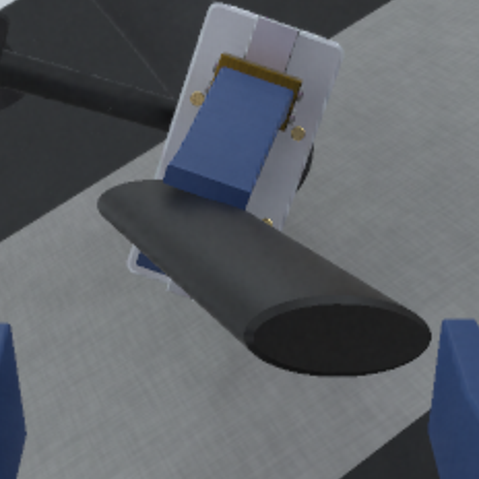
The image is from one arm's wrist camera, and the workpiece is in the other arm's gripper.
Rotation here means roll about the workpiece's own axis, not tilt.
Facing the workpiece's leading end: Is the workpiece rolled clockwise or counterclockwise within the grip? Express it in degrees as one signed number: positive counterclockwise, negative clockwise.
9
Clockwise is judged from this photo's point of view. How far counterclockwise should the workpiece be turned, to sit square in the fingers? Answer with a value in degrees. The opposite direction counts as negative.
-9
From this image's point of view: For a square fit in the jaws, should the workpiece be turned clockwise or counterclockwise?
Clockwise
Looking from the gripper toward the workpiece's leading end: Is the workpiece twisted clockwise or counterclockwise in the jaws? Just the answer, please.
Clockwise
